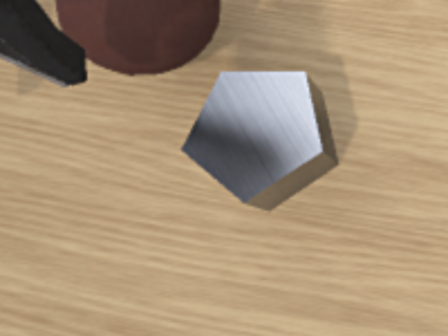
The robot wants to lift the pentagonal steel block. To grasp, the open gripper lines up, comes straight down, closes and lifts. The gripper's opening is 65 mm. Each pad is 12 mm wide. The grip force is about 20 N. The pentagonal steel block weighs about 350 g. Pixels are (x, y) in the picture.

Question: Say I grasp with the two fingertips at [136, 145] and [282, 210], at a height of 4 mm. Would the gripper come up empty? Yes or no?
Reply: Yes
